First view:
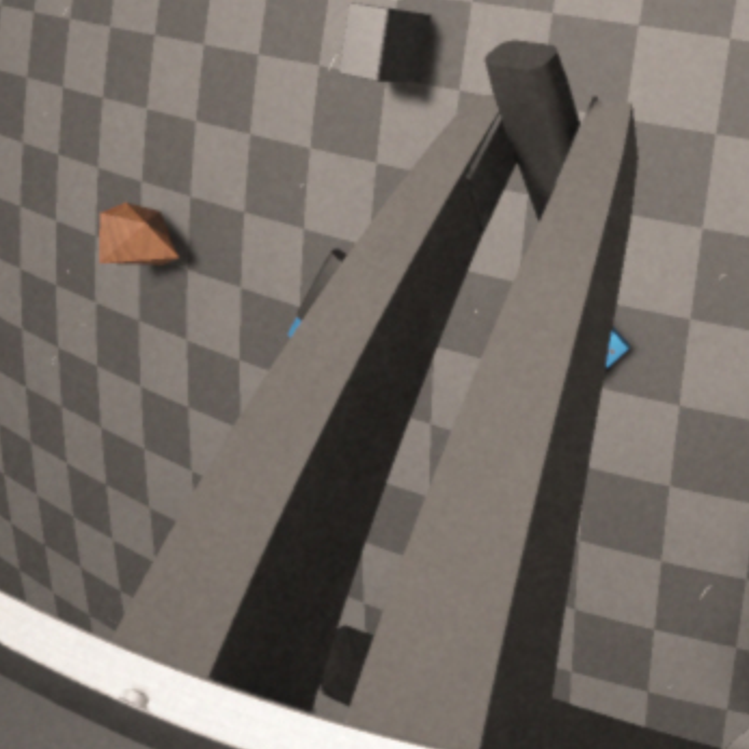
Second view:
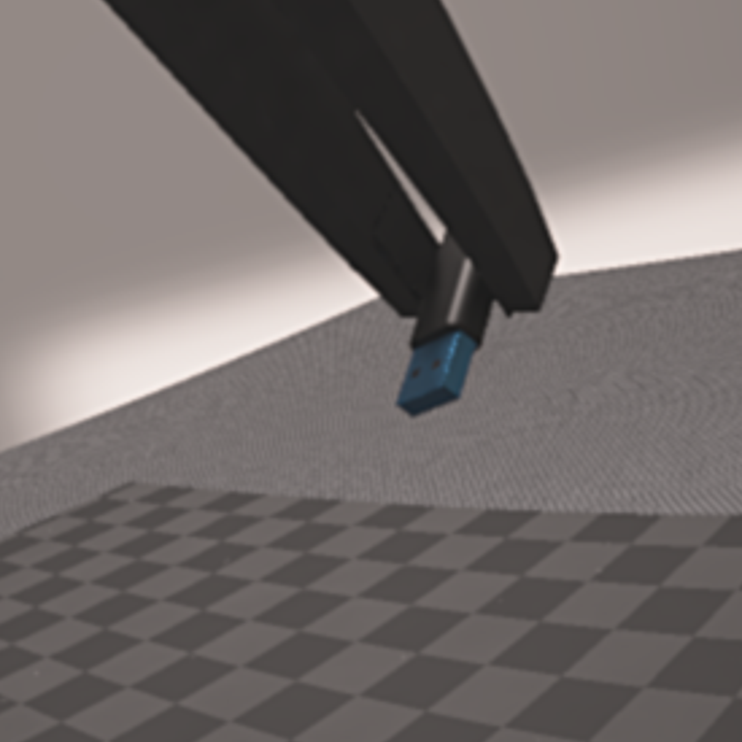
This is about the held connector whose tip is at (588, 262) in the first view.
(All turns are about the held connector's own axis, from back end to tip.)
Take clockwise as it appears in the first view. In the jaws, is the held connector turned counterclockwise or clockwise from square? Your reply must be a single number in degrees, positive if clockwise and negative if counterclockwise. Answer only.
+18.2

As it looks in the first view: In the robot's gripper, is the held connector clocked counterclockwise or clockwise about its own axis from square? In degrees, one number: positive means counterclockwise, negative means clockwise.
-18.2

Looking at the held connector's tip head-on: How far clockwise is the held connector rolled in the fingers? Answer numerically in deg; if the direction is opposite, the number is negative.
-18.2
